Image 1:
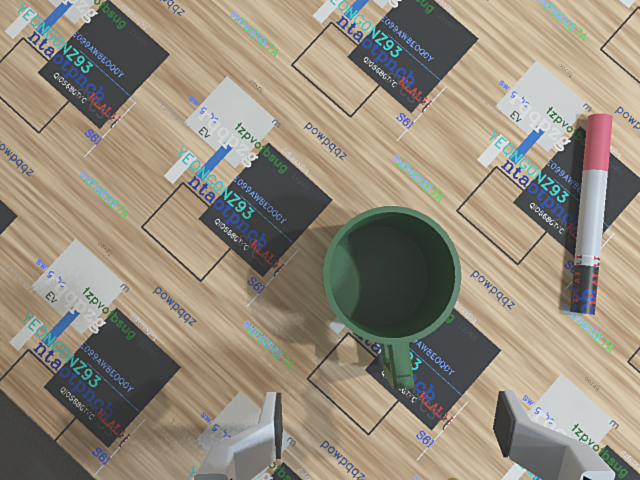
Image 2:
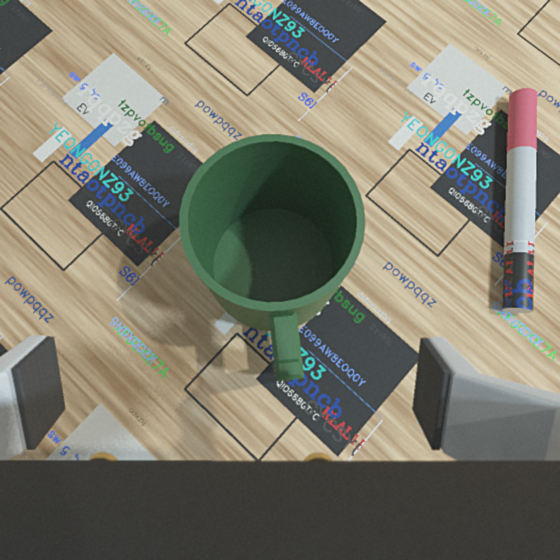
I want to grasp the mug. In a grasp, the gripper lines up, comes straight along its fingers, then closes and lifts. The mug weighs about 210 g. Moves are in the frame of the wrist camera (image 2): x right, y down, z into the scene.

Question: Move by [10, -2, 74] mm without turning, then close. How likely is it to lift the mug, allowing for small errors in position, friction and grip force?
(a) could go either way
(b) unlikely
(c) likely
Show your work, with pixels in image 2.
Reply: Open fingertips: [162, 335] and [387, 336]
Their height above the table: 65 mm
Way in: clear.
The fingers overlap it by 17 mm from their tips.
Width at the pads: 23 mm
Once gripped, the pads press on it head-on.
Weight: about 210 g
Center of mass: [274, 261]
The pads can hold that.
Answer: c
